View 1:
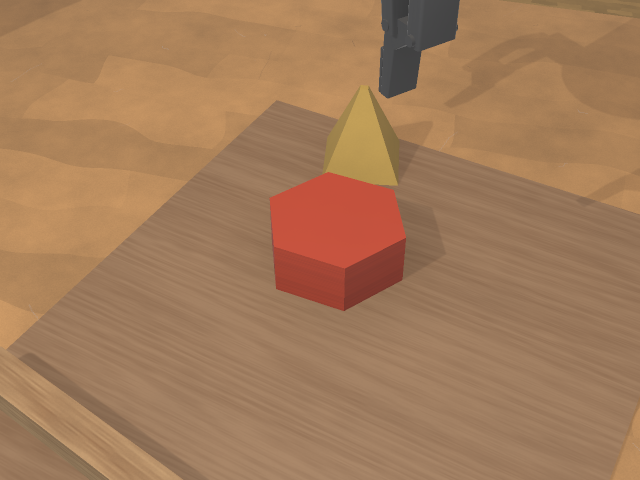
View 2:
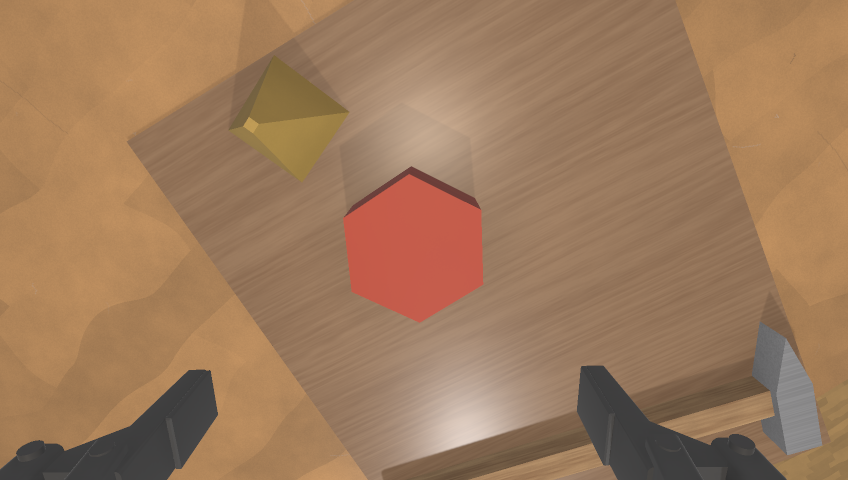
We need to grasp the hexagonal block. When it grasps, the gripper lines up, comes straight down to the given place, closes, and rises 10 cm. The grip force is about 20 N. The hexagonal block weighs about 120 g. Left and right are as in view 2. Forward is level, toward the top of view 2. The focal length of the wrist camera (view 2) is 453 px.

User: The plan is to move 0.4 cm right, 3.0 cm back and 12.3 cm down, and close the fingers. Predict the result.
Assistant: It slips out as the fingers close.

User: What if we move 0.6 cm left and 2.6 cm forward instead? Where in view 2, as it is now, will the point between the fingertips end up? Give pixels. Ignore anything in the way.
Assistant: [372, 306]

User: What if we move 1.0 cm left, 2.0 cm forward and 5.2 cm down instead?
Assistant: [378, 263]
